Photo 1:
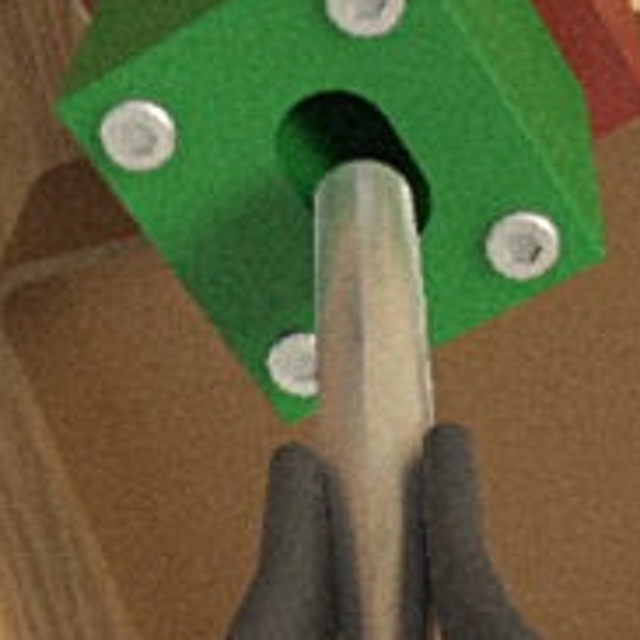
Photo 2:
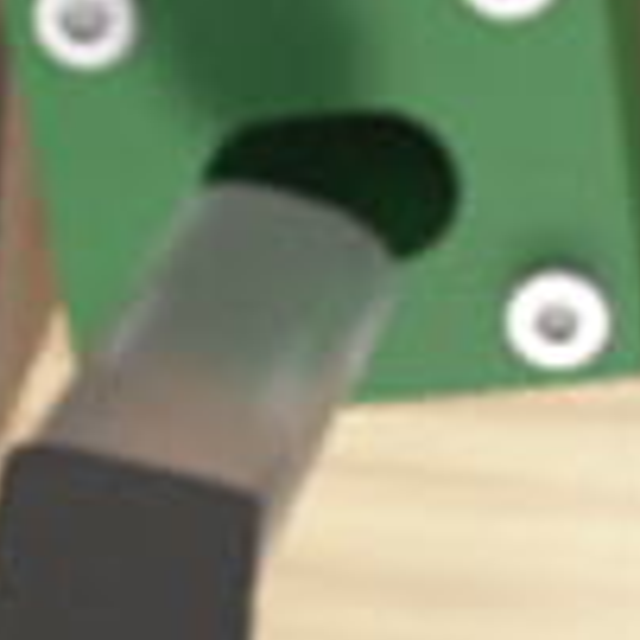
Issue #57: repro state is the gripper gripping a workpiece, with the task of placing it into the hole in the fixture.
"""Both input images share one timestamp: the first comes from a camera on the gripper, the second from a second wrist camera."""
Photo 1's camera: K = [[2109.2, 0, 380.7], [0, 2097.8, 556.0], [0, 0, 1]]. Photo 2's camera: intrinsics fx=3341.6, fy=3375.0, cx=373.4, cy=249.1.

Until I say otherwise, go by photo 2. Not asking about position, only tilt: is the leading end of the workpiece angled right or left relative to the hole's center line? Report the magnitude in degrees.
6° right

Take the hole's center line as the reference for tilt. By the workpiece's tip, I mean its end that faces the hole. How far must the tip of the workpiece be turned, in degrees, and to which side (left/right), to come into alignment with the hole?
6 degrees, left

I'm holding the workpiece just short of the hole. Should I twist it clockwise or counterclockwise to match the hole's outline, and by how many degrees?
Counterclockwise, 24 degrees.

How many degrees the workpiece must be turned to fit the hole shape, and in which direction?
24° counterclockwise

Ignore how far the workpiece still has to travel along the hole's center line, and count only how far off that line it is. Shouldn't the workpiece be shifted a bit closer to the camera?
Yes

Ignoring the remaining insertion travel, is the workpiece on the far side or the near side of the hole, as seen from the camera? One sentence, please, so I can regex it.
It is on the far side.

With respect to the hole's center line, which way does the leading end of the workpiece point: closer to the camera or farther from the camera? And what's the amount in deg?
2° closer

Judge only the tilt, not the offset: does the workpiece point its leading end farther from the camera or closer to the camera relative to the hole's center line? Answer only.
closer

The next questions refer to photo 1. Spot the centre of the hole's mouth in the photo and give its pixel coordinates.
(354, 174)

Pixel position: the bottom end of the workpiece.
(367, 211)

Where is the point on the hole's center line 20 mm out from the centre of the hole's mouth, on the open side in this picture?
(344, 275)

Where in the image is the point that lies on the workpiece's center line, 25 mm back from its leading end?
(374, 376)

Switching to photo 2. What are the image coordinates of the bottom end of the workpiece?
(296, 236)

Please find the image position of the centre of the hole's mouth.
(330, 192)

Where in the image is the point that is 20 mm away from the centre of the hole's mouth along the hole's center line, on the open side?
(293, 327)

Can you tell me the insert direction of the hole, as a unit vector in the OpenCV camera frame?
[0.09, -0.39, 0.92]

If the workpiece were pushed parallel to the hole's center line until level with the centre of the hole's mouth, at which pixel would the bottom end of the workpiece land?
(306, 203)

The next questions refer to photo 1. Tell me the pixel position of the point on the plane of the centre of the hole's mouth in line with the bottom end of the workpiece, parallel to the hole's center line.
(369, 186)

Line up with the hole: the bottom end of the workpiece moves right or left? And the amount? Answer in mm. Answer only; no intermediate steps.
1.4 mm left
